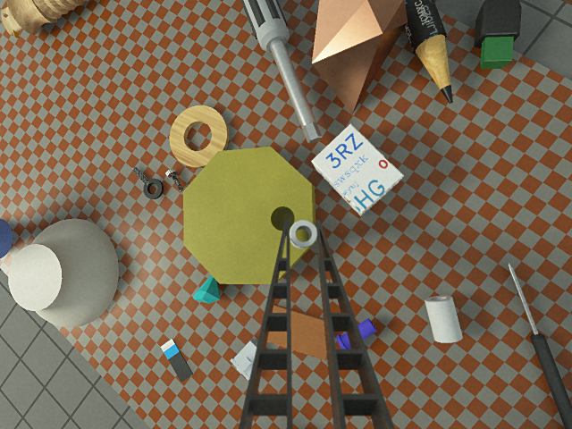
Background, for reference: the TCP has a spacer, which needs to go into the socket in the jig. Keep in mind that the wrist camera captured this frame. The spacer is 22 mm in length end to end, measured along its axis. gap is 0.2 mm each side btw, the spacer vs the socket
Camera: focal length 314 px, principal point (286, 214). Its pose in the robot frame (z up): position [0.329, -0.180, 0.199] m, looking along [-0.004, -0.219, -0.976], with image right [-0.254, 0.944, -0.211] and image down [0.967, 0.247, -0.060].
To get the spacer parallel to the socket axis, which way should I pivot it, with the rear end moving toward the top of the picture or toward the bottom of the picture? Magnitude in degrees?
Down, 4°
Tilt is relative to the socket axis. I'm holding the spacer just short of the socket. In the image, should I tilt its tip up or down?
Up
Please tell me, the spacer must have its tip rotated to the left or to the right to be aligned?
To the right.
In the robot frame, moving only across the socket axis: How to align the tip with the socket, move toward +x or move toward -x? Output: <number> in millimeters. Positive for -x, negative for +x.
7.2
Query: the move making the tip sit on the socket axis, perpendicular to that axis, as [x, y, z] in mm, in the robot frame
[-7.2, -14.4, 0.0]
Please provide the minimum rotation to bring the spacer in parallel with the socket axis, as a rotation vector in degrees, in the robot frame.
[11, 7, 0]
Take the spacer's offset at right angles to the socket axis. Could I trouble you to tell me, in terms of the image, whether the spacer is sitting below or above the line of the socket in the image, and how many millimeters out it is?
Below, 10.7 mm
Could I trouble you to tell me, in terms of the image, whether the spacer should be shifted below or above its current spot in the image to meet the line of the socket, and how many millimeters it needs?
Above, 10.7 mm
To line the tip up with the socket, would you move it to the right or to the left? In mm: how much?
Left, 12.0 mm
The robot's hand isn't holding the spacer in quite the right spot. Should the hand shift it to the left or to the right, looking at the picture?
It should shift it to the left.
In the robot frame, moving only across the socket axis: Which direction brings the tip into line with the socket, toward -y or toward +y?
-y
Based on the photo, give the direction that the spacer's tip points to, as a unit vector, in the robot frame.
[0.13, -0.18, -0.97]
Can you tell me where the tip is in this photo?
(301, 236)
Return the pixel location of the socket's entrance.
(282, 218)
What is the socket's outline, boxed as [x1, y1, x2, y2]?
[270, 206, 294, 230]
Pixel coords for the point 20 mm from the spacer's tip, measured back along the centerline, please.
(303, 233)
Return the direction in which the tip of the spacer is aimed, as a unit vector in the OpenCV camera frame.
[0.00, 0.14, 0.99]
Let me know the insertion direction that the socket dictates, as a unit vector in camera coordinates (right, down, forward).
[0.21, 0.06, 0.98]
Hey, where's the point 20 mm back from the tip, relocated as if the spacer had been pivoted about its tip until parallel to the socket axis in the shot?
(295, 236)
